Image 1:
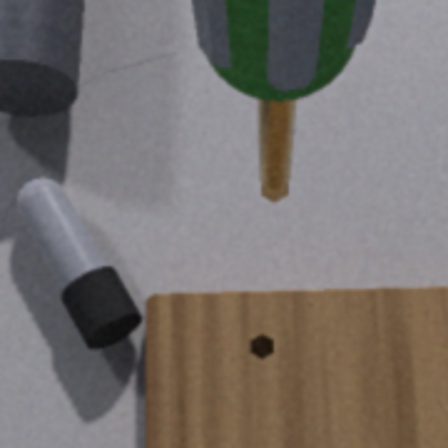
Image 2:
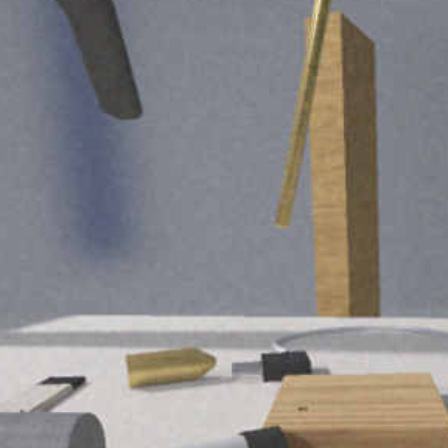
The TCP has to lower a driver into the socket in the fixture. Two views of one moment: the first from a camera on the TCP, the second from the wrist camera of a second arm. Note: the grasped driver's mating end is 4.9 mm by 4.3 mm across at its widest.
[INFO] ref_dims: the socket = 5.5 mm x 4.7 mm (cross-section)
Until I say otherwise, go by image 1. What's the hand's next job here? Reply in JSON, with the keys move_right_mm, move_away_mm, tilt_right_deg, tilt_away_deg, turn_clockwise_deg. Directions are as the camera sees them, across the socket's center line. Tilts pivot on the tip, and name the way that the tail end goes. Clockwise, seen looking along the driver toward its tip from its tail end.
{"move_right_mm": -0.5, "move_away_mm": -4.5, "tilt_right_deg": 0, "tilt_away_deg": 14, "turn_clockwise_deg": -1}
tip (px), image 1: [274, 188]
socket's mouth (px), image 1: [262, 346]
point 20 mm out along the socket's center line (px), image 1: [264, 311]
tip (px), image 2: [282, 226]
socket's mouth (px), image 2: [303, 408]
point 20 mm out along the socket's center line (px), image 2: [301, 353]
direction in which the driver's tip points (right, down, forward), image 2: [-0.18, 0.95, 0.27]
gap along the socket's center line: 63.1 mm
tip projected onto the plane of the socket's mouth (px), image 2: [291, 407]
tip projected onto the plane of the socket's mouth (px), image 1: [266, 325]
